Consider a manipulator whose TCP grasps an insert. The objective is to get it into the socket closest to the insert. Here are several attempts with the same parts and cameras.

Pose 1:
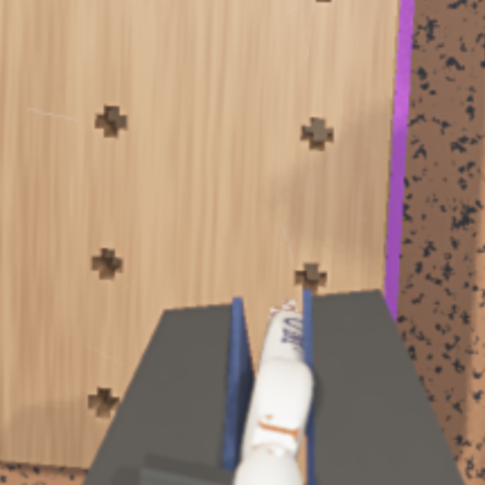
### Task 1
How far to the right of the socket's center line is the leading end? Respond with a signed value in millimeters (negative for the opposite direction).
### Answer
-1.5
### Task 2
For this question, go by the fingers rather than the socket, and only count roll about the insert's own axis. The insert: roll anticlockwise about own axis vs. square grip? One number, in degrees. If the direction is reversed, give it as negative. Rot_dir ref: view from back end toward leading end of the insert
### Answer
-18
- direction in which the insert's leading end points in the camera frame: [0.04, -0.11, 0.99]

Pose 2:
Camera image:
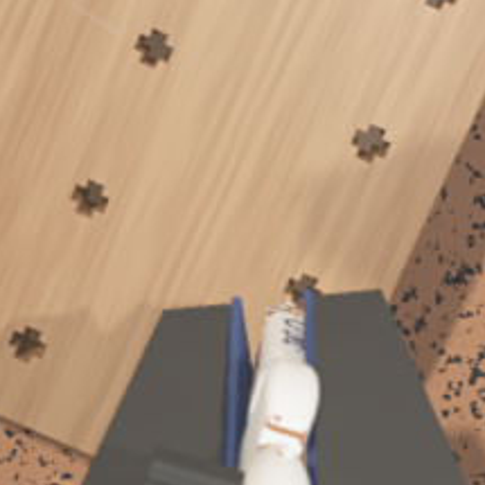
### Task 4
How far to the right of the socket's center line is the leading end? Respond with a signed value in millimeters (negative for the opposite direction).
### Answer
-2.2
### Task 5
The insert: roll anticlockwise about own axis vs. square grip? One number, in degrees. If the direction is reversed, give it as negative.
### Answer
-24
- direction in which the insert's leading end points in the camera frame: [0.01, -0.12, 0.99]

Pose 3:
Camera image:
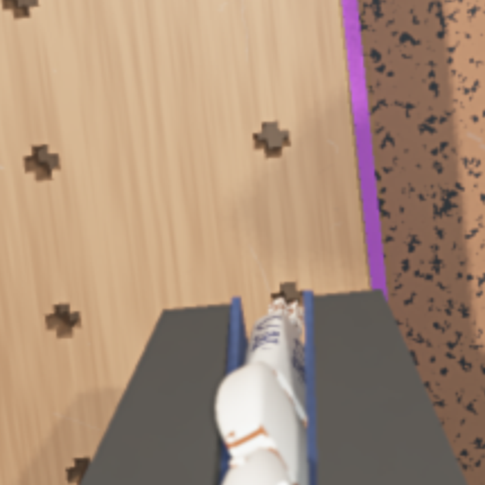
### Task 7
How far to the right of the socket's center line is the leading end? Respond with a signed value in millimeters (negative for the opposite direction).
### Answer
-0.4
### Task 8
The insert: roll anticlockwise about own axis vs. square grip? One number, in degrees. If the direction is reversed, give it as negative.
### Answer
23
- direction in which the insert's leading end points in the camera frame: [0.04, -0.13, 0.99]

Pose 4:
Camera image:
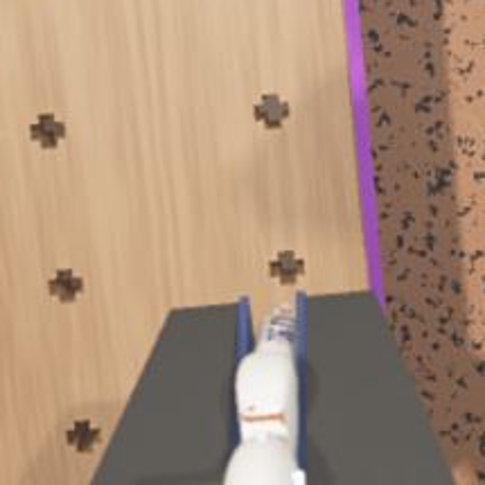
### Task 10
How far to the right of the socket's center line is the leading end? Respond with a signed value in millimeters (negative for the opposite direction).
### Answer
0.5
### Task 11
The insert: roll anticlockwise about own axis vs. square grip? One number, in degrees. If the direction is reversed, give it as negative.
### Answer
0
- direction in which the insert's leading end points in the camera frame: [0.03, -0.08, 1.00]

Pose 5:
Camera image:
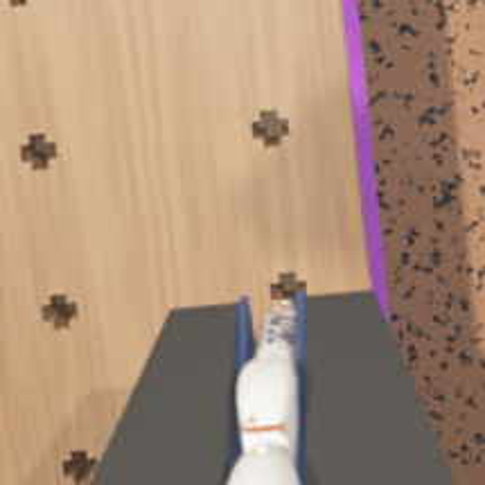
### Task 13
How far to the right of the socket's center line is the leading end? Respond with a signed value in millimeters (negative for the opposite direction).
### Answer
0.0
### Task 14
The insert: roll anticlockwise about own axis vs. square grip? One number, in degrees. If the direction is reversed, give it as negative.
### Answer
0
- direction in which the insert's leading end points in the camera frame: [0.04, -0.11, 0.99]

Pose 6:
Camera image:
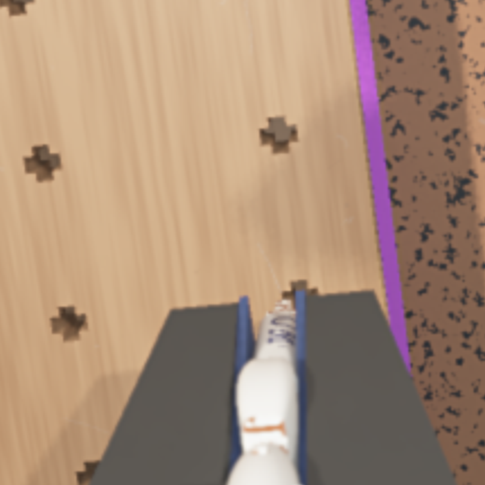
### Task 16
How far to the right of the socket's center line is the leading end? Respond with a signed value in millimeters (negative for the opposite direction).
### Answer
-1.6
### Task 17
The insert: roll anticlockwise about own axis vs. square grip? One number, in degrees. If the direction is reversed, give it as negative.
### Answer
0
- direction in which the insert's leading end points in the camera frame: [0.04, -0.11, 0.99]

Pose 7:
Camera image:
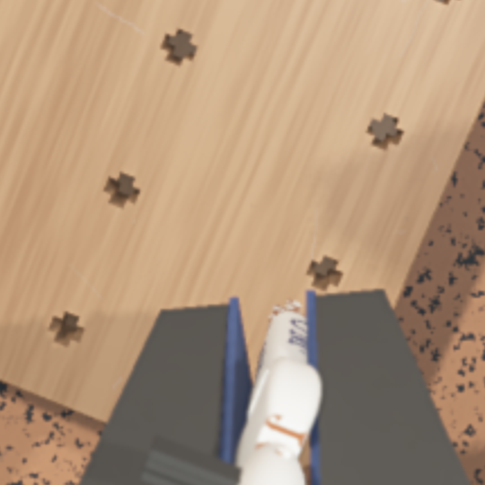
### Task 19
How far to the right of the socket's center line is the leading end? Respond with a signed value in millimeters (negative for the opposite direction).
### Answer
-4.1
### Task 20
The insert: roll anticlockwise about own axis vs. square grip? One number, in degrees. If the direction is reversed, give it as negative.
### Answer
-27
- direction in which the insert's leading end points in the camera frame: [0.04, -0.11, 0.99]

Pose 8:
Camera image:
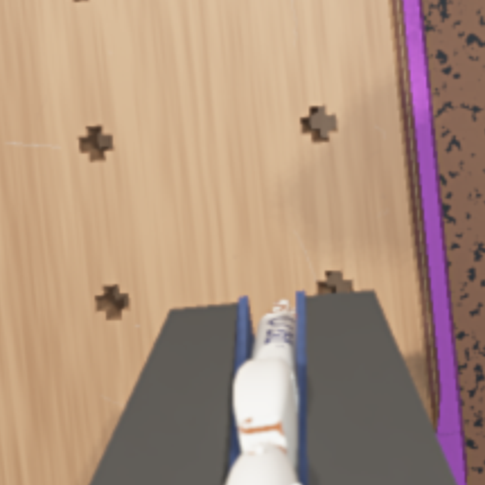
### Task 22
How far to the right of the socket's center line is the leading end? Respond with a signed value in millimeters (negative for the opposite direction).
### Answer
-4.5
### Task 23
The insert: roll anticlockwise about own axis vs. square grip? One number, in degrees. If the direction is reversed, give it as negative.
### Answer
3
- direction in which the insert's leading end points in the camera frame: [0.04, -0.11, 0.99]
